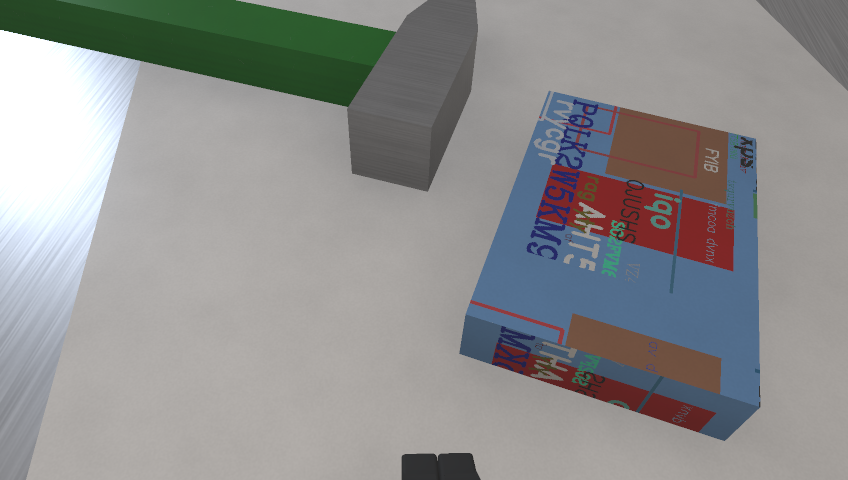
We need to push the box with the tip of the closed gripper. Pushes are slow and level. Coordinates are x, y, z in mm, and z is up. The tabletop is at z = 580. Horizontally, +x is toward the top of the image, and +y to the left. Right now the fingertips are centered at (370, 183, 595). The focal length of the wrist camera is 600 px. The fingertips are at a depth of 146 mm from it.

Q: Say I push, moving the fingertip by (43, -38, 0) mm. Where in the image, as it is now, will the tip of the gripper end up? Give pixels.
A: (563, 319)

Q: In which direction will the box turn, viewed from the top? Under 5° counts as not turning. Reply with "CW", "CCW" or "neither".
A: neither

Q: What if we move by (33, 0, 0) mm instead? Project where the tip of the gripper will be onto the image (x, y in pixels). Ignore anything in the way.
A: (435, 347)

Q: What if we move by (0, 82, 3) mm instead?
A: (90, 455)
